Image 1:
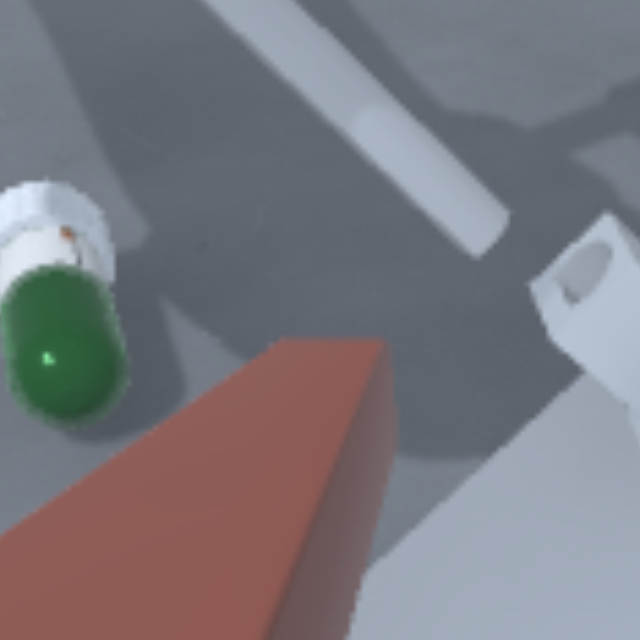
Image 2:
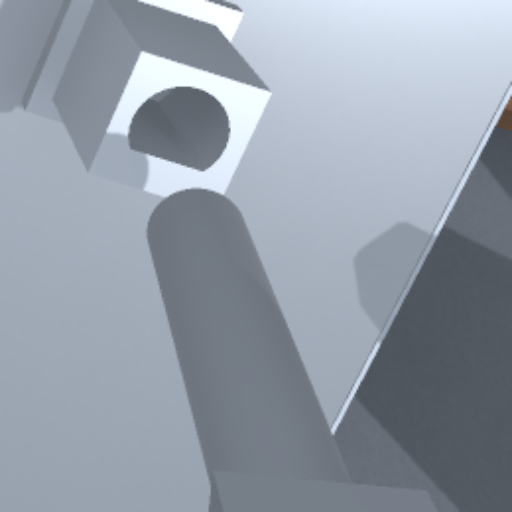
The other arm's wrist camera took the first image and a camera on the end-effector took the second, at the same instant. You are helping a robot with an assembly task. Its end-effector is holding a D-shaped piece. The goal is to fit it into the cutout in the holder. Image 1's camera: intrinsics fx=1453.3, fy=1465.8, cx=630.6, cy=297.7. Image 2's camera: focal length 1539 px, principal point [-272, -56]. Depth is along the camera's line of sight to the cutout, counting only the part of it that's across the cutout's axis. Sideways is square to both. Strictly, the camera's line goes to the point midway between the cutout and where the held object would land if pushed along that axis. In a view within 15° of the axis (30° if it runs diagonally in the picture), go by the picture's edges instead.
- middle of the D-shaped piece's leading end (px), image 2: [196, 233]
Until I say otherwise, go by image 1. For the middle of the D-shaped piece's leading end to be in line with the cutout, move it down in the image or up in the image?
up
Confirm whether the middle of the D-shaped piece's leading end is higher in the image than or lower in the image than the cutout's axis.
lower
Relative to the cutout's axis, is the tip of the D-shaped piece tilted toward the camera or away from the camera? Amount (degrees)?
toward, 9°
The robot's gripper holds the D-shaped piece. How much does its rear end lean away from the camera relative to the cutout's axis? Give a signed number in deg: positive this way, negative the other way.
9
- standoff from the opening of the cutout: 10.8 mm
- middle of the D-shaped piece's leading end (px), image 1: [483, 237]
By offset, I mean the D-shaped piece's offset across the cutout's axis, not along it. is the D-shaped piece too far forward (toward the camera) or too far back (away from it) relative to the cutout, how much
too far back, 0.8 mm
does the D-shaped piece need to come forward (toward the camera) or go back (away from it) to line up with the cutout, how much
forward, 0.8 mm
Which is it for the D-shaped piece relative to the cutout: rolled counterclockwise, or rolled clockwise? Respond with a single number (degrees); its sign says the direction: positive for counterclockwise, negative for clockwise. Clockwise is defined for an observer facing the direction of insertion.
18
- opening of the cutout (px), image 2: [179, 133]
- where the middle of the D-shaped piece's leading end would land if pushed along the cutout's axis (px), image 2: [161, 173]
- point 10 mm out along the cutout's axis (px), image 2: [213, 185]
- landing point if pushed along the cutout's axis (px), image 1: [553, 299]
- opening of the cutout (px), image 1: [580, 274]
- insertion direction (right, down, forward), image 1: [0.64, 0.57, 0.52]
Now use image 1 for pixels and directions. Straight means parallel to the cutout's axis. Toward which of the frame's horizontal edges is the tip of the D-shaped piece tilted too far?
Toward the bottom edge
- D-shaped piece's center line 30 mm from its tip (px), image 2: [264, 439]
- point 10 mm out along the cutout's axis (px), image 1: [516, 216]
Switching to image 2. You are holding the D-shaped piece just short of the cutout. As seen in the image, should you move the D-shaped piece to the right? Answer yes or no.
Yes
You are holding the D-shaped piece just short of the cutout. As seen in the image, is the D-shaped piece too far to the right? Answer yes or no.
No
